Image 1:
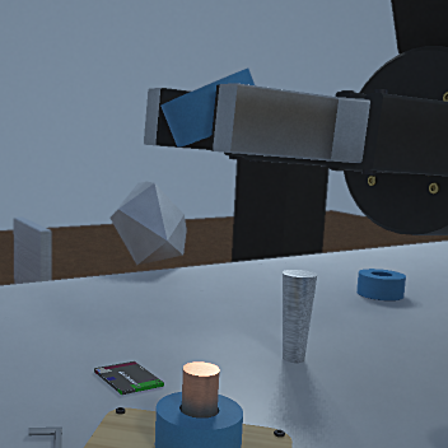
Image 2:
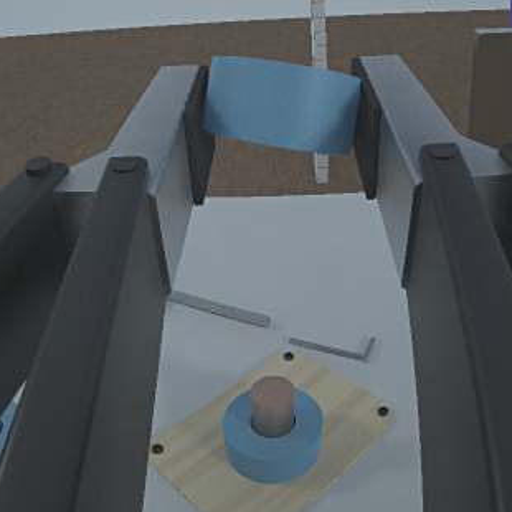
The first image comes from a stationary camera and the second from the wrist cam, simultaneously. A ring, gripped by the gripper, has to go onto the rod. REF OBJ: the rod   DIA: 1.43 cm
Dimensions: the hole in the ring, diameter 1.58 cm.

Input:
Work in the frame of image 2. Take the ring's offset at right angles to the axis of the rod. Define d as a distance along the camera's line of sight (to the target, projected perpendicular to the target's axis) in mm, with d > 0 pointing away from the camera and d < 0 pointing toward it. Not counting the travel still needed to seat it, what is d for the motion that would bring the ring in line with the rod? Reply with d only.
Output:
5.8
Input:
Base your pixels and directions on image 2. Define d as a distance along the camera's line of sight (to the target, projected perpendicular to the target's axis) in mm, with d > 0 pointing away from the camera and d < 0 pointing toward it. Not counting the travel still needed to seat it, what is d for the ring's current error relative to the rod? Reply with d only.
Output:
-5.8
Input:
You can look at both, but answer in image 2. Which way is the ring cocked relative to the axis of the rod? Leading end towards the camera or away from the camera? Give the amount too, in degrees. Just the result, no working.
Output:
Towards, 21°
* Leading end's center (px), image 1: (220, 129)
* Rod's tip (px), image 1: (201, 368)
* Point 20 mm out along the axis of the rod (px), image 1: (203, 320)
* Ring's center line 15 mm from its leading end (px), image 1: (205, 91)
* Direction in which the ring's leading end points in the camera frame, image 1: [0.39, 0.91, 0.16]
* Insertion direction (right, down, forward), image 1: [-0.02, 0.98, 0.19]
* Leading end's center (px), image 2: (275, 142)
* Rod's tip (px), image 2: (272, 391)
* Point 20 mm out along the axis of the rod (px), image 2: (271, 350)
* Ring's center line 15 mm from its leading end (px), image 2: (286, 77)
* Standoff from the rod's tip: 92.6 mm
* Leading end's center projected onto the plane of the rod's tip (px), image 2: (280, 404)
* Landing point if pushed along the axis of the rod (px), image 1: (209, 364)
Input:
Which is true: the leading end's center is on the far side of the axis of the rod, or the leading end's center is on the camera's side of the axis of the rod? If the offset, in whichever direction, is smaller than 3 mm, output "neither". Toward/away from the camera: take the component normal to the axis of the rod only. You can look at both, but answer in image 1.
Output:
Far side
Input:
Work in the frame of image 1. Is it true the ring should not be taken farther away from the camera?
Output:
Yes
